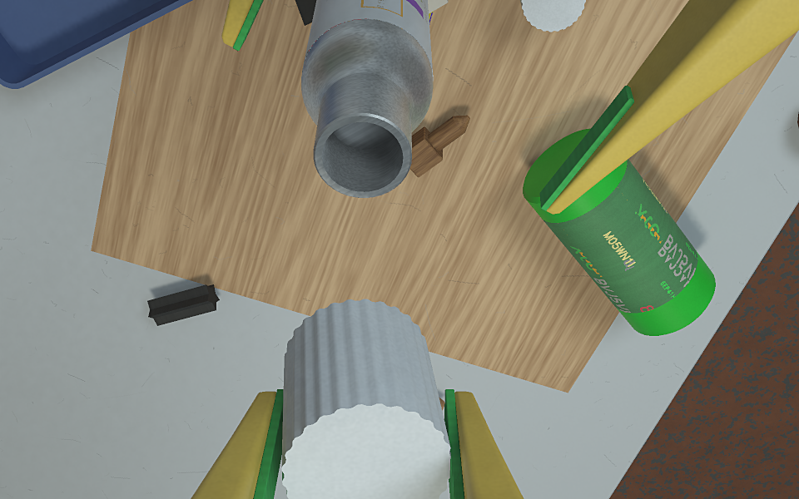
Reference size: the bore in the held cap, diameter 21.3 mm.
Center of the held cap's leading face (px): (356, 360)
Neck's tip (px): (362, 158)
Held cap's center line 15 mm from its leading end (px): (362, 414)
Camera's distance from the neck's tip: 17.9 cm
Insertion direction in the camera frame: [0.00, -0.61, 0.80]
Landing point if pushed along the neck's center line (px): (364, 218)

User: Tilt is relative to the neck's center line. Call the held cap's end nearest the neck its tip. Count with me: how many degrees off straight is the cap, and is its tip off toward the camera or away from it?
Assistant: 9 degrees, away from the camera.

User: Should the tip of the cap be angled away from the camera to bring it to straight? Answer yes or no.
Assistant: no

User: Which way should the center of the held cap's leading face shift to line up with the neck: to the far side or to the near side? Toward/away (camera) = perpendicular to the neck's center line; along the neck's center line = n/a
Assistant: Near side

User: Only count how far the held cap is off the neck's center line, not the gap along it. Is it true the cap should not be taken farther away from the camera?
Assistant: Yes

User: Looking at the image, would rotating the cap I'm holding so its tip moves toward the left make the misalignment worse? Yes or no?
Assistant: Yes
